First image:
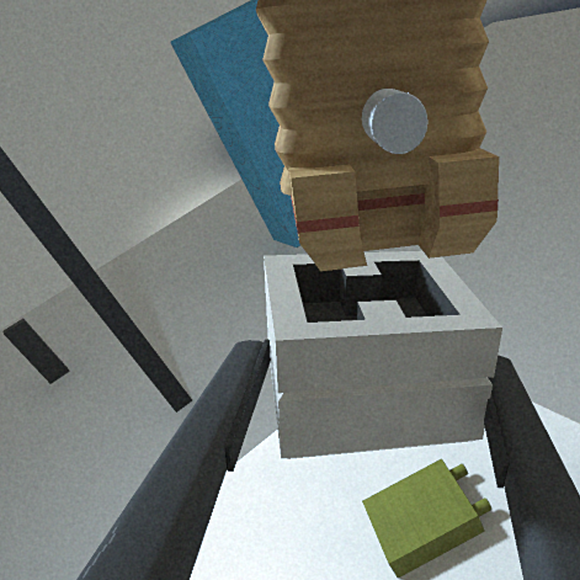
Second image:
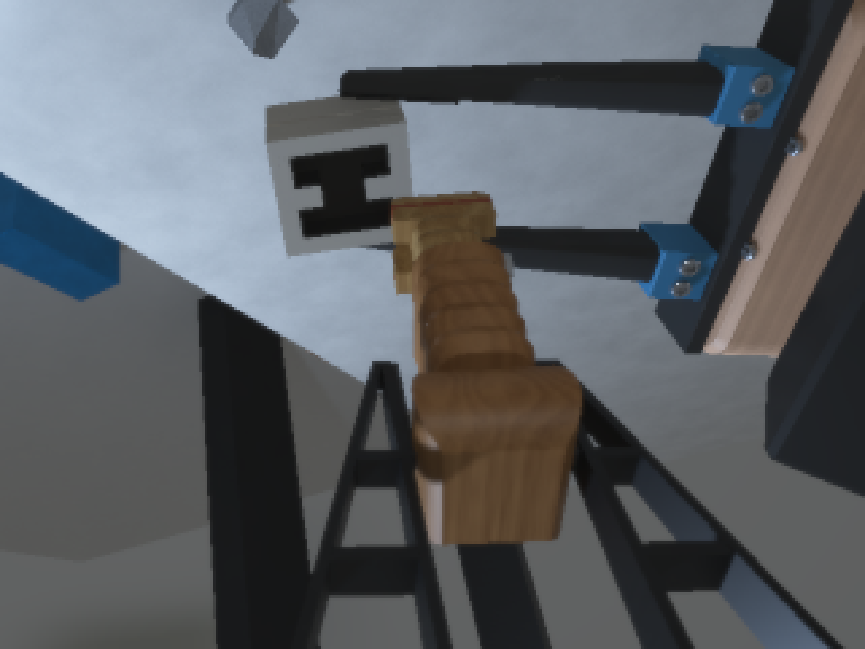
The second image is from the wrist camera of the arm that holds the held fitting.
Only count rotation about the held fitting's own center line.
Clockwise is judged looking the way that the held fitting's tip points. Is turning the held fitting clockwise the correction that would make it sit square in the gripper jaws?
yes

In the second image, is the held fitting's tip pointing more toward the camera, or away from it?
away

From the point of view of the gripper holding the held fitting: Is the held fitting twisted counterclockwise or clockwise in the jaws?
counterclockwise
